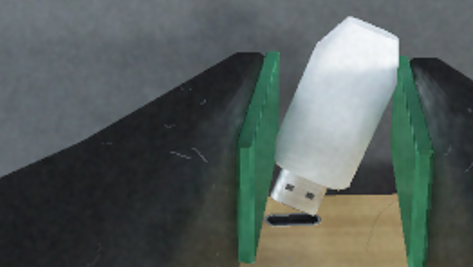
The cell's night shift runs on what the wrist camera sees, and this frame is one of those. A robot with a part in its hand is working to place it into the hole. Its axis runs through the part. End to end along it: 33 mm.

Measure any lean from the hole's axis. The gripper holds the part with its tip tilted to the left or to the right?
The tip is tilted to the left.
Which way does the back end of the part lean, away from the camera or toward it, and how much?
Away from the camera, 2.3 degrees.
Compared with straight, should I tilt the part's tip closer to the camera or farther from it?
Farther from the camera.
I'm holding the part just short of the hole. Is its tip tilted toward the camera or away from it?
Toward the camera.
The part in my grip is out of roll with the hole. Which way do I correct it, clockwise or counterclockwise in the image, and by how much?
Counterclockwise, by 6.8°.
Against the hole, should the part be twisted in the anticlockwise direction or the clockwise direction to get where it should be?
anticlockwise
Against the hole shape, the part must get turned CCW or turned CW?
CCW
